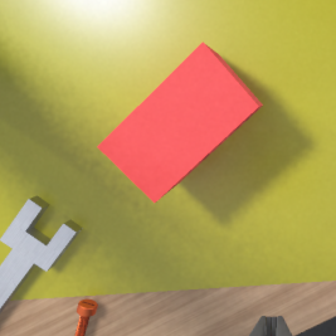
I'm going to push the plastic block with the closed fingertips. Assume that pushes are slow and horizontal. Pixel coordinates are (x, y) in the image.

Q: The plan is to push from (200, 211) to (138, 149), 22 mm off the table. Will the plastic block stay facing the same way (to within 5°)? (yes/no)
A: no
